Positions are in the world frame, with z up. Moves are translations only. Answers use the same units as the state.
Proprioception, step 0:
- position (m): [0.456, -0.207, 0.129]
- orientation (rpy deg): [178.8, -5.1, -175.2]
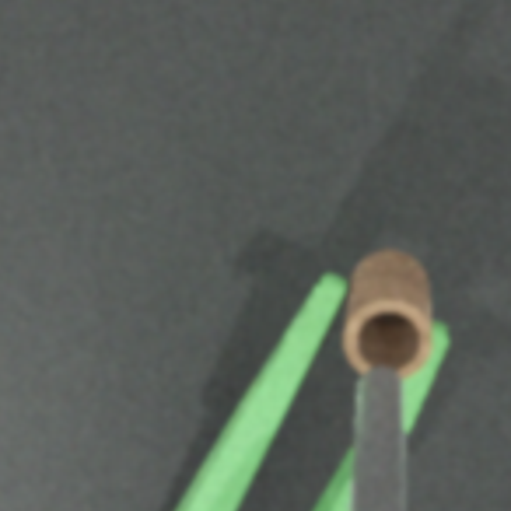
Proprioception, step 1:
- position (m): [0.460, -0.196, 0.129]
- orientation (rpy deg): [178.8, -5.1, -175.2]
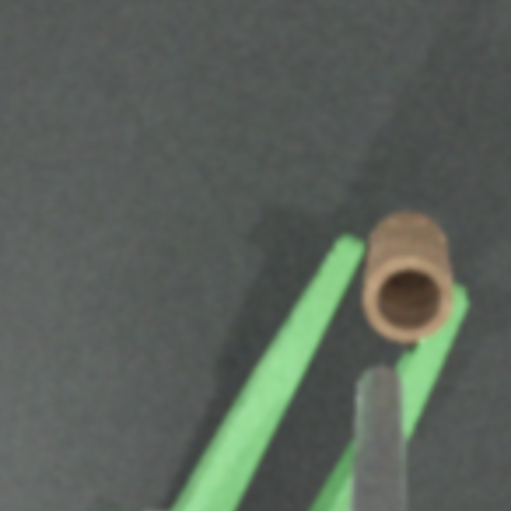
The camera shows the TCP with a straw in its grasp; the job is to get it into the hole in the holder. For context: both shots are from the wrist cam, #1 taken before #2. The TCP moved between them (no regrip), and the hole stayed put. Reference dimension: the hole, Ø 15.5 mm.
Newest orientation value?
[178.8, -5.1, -175.2]
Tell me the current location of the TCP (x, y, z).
[0.460, -0.196, 0.129]
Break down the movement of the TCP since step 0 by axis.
[0.004, 0.011, 0.000]
